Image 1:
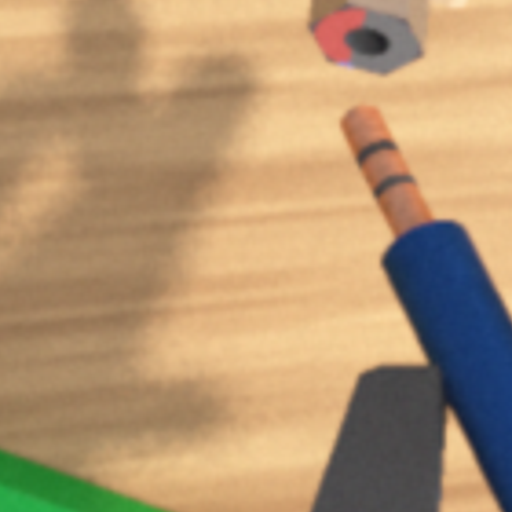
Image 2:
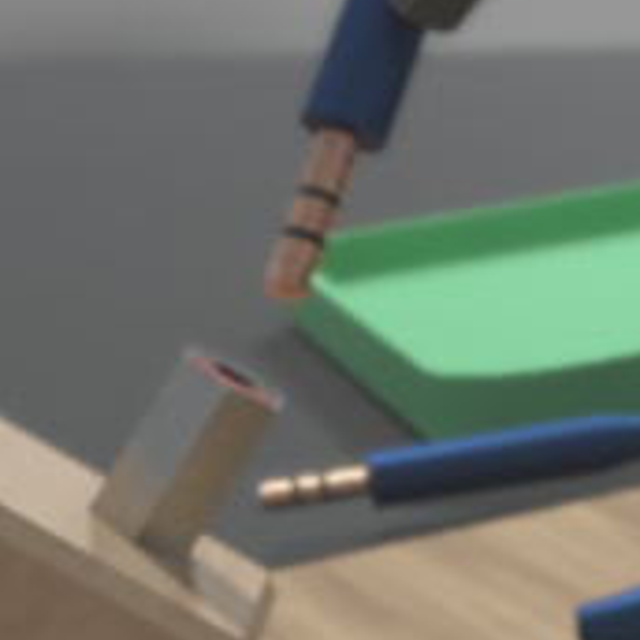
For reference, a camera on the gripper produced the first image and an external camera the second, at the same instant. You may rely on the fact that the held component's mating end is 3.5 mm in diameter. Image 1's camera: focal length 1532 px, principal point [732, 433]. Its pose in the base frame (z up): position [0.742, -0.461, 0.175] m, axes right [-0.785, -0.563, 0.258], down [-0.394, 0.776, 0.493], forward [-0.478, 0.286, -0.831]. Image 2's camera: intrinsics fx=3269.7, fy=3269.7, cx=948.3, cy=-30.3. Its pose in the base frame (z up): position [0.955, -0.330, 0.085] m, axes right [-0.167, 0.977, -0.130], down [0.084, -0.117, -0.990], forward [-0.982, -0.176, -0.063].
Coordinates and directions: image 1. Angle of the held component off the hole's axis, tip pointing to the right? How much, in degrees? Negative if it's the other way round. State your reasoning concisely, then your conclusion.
Tip at [357, 115]
20 mm back along its center line: [455, 310]
If it were straight, that would be at [333, 336]
The difference has a component of 117.8 px to the right
At about 13.4 px/mm, that's 117.8 / 13.4 = 8.8 mm
Its rear end leans asin(8.8 / 20) = 26° that way, so its tip points to the left
=> -26
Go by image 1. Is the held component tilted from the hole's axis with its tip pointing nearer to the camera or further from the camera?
Further
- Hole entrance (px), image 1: [367, 41]
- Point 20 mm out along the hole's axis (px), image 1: [343, 252]
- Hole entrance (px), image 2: [234, 376]
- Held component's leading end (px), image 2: [283, 295]
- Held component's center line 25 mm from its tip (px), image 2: [387, 11]
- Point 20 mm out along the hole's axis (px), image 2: [369, 156]
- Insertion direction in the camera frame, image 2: [-0.52, 0.85, -0.02]
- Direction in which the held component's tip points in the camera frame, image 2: [-0.25, 0.88, -0.41]
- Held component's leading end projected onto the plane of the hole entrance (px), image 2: [233, 376]
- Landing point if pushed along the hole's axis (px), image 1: [366, 40]
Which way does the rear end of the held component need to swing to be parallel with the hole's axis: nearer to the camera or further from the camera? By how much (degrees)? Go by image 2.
Nearer, 25 degrees
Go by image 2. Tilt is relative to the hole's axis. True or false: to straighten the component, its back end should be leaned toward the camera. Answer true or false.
true
